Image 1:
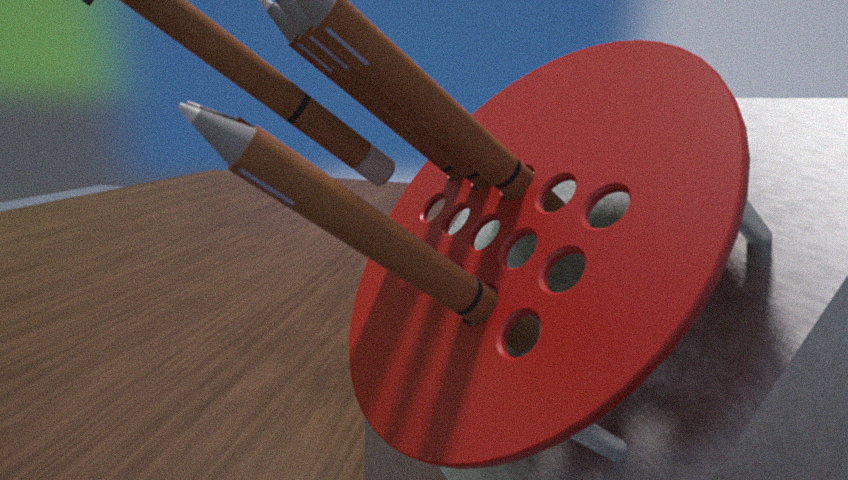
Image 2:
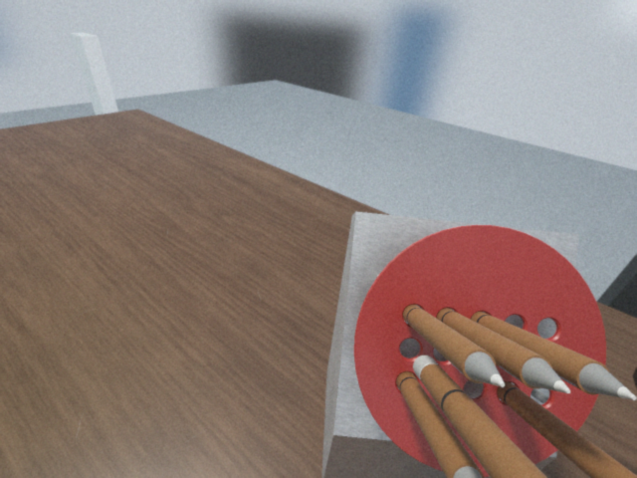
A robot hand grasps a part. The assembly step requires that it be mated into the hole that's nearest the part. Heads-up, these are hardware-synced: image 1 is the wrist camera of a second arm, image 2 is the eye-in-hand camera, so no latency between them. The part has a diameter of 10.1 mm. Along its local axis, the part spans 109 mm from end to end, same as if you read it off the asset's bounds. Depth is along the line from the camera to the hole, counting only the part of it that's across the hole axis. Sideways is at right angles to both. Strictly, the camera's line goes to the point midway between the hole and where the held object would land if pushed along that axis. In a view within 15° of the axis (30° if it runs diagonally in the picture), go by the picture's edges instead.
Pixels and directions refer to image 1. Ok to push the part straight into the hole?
Yes. It's lined up and straight, so push it straight in.
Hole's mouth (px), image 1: (432, 207)
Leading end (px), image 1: (387, 175)
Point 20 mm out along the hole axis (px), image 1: (388, 175)
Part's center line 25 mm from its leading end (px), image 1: (324, 128)
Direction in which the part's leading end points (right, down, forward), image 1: [0.72, 0.50, 0.48]
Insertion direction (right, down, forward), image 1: [0.72, 0.50, 0.48]
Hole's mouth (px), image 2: (410, 349)
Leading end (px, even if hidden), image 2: (423, 365)
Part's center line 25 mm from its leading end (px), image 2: (445, 392)
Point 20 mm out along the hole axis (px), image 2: (423, 364)
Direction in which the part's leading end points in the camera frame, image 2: [0.00, 0.00, 1.00]
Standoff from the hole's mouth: 20.6 mm
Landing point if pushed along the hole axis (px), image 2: (410, 350)
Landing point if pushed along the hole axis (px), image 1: (431, 208)
